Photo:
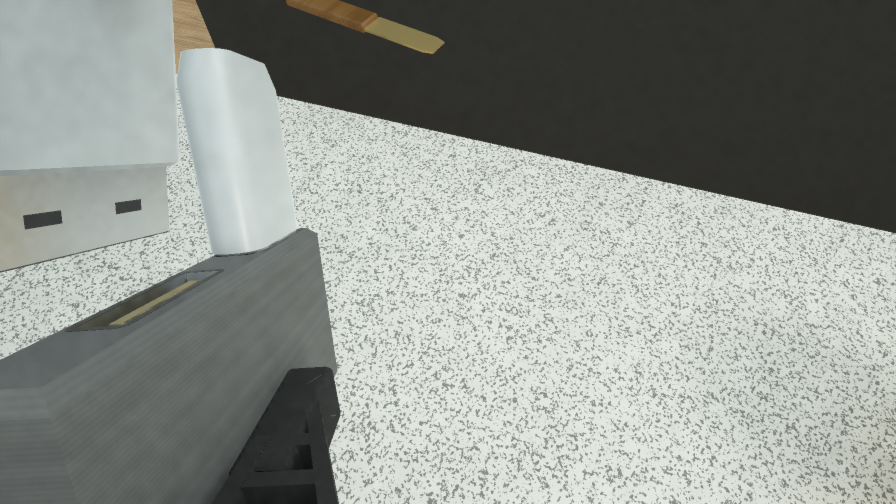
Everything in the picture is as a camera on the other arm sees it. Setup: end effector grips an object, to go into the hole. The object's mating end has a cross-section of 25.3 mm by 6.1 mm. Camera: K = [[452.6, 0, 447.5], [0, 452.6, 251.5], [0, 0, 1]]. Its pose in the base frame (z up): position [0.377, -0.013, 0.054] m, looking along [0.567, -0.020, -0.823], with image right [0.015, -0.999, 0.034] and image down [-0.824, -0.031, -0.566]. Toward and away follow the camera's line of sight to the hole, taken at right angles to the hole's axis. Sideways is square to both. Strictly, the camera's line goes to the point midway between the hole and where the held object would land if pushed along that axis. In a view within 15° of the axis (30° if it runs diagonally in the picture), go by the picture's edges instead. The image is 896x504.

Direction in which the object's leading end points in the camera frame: [-0.10, 0.97, 0.24]

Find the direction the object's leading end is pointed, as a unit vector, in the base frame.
[-0.66, 0.06, -0.75]

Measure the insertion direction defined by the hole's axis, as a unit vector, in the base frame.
[-0.66, -0.11, -0.75]

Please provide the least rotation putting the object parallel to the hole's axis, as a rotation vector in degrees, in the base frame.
[-7, 0, 6]
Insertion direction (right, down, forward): [0.07, 0.97, 0.24]

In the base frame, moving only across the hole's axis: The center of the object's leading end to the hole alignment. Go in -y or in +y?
+y

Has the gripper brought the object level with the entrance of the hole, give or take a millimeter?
No
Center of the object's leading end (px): (72, 247)

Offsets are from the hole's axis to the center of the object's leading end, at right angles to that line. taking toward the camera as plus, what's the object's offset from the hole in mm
+12 mm
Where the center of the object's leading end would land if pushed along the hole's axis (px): (96, 332)

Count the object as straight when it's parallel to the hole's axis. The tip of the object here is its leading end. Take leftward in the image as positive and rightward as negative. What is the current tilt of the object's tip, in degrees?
8°
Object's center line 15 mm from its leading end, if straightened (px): (37, 122)

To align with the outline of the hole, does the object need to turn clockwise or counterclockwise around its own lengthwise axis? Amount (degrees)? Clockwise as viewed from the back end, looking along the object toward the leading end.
8 degrees counterclockwise
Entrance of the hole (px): (158, 294)
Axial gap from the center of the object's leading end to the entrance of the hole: 11 mm

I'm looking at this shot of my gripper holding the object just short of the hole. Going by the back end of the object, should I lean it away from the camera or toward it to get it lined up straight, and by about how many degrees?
Away from the camera, 6°

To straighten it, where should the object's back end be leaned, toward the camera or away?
It should be leaned away from the camera.
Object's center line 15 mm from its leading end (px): (58, 123)
